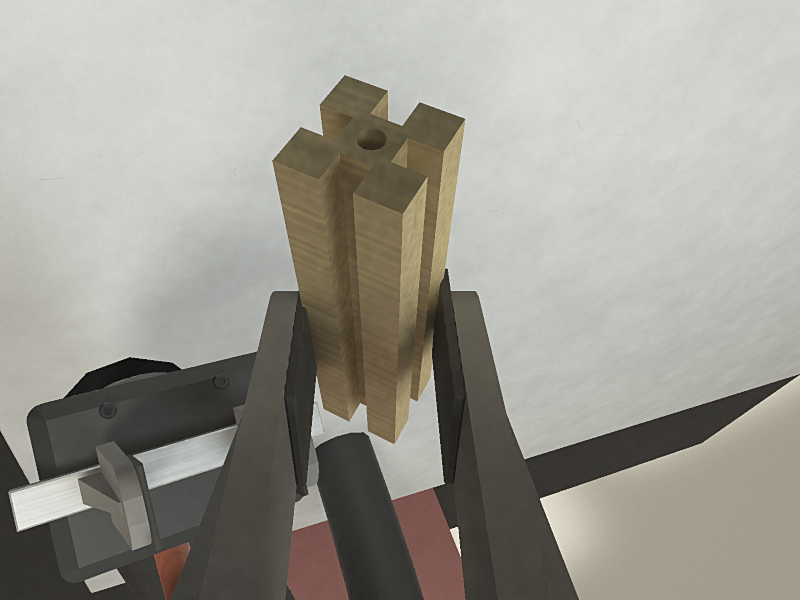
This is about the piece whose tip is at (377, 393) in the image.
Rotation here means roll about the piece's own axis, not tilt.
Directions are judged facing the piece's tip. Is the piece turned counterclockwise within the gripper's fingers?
yes
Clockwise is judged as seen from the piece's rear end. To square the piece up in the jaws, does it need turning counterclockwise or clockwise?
counterclockwise
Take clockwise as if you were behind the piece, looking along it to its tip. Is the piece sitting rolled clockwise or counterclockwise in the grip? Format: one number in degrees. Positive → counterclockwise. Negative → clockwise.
-28
